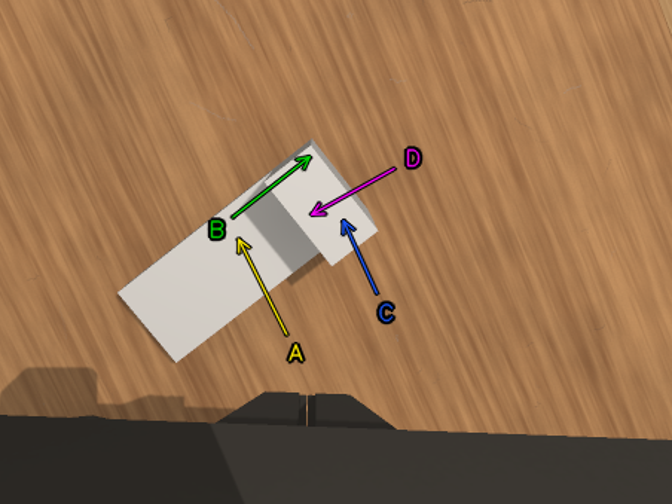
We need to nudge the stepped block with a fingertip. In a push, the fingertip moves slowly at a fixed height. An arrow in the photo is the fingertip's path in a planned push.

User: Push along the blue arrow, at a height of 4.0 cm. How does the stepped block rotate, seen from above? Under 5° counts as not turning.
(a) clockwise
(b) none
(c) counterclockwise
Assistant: c
